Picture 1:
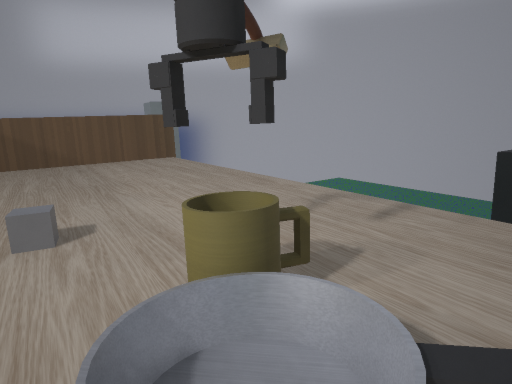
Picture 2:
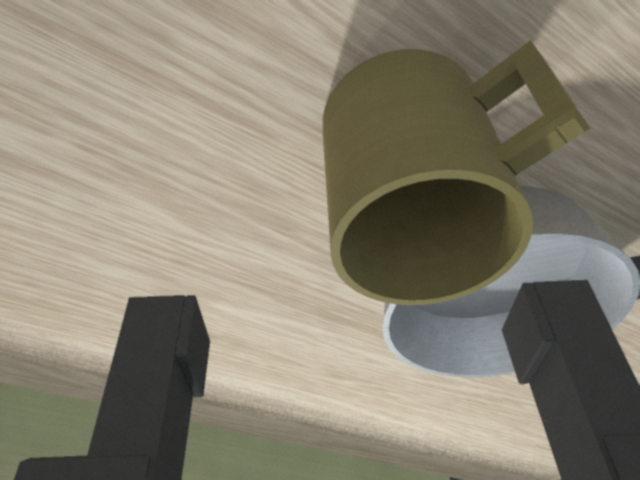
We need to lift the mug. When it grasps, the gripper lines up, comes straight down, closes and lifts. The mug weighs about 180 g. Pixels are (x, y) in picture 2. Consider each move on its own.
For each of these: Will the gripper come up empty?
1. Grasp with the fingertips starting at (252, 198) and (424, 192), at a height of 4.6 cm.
No.
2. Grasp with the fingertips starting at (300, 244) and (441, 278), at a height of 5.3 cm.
Yes.
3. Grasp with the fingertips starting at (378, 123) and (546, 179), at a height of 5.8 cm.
No.
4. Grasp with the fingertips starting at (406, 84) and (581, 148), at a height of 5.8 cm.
No.
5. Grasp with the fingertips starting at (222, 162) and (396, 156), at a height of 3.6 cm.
No.
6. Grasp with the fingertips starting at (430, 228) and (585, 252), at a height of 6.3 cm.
No.
